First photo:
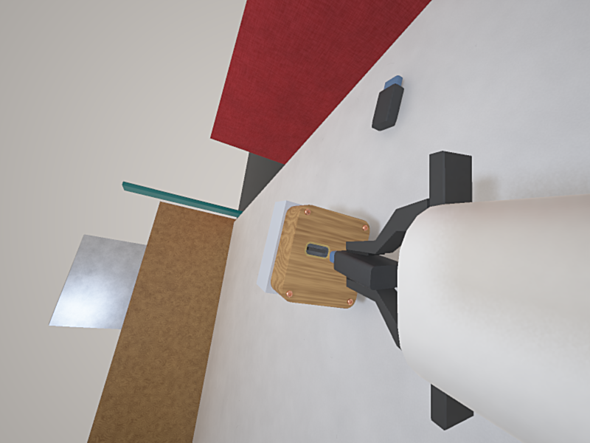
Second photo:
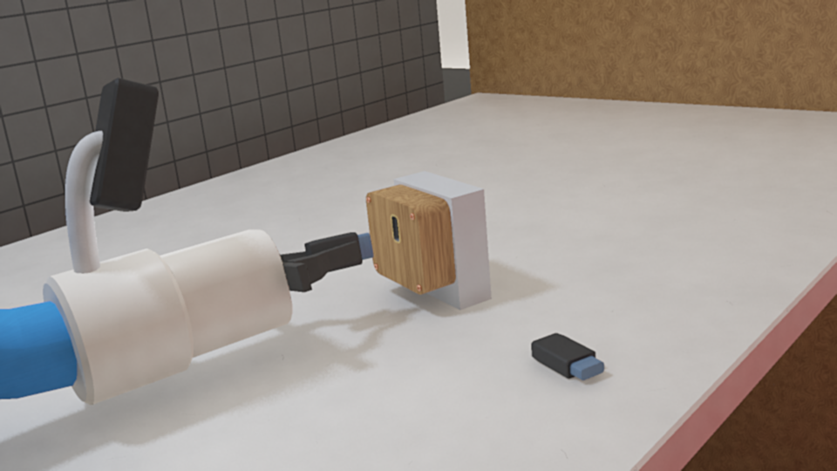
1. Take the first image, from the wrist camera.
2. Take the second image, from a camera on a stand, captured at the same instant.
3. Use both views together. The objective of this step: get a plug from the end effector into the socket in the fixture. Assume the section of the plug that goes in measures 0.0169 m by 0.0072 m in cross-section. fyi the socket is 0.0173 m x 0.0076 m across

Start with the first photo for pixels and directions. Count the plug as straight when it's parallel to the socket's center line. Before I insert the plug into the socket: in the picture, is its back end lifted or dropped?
Dropped
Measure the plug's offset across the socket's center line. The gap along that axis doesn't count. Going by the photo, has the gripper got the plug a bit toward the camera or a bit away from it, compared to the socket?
A bit away from the camera, 5.8 mm.
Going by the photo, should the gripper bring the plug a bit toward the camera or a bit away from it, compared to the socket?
A bit toward the camera, 5.8 mm.
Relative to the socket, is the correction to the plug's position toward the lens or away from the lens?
Toward the lens
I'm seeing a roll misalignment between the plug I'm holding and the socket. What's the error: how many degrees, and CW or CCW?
13° CCW
